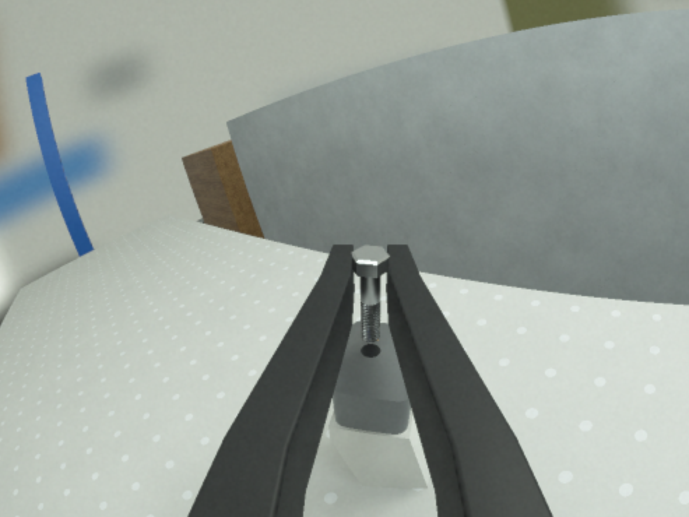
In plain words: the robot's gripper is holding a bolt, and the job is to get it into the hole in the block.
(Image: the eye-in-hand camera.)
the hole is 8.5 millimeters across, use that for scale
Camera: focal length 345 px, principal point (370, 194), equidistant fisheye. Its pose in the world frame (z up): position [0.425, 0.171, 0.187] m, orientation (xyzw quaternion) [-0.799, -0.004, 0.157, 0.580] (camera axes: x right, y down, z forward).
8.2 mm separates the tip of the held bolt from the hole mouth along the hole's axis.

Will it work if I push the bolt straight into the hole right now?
Yes. It's lined up and straight, so push it straight in.
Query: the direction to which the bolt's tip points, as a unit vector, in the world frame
[-0.25, 0.00, -0.97]
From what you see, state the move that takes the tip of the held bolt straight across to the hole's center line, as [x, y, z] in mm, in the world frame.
[0.0, 0.1, 0.0]
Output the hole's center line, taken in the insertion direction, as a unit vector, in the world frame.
[-0.25, 0.00, -0.97]
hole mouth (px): (370, 350)
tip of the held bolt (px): (370, 337)
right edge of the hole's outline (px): (380, 350)
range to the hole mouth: 15.2 cm
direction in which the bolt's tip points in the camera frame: [0.00, 0.94, 0.33]
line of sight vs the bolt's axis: 47°
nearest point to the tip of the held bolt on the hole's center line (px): (370, 336)
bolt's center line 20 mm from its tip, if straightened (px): (370, 299)
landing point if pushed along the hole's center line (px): (370, 350)
